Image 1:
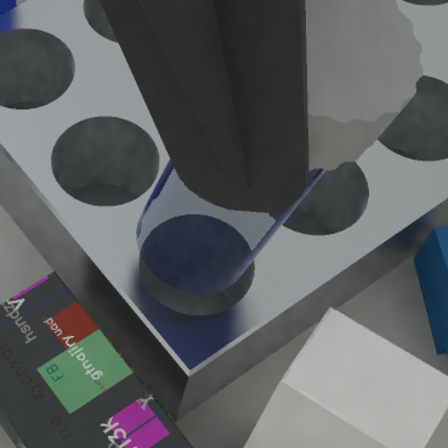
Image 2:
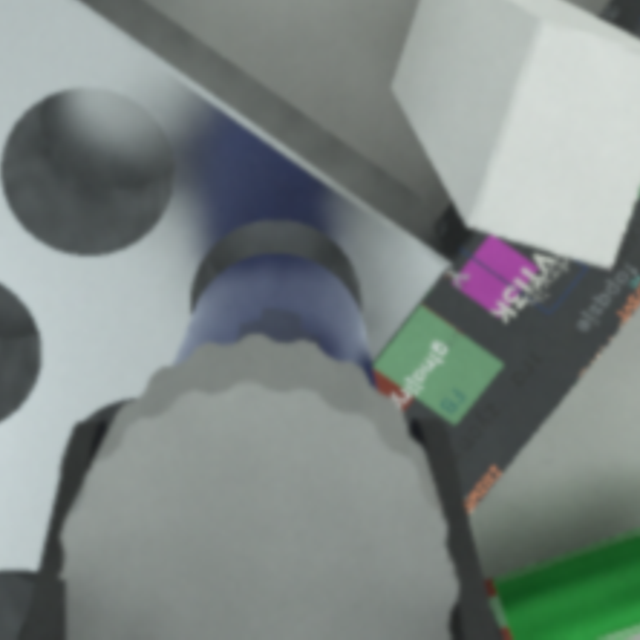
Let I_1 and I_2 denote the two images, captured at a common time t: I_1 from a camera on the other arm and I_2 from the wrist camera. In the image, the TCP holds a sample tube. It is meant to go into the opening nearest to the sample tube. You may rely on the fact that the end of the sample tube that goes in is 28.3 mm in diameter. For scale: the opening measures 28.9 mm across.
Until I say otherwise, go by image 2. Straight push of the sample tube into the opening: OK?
No. Tilt the sample tube's tail end 2° to the right and 12° away from the viewer, pivoting on its tip. Shift the sample tube 2.3 mm toward the viewer. Then push it straight in.
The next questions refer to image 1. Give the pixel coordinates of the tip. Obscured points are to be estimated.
(191, 243)
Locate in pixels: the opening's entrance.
(196, 263)
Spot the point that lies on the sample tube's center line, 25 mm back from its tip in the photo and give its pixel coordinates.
(228, 187)
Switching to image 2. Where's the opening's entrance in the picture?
(275, 302)
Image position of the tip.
(277, 342)
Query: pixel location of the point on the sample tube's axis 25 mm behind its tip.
(272, 397)
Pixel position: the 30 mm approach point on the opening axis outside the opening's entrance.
(280, 402)
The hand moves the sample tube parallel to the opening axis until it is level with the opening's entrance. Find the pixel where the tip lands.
(275, 316)
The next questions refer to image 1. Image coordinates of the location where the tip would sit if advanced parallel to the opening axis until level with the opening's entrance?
(187, 261)
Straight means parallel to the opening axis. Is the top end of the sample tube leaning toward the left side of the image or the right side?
Right side
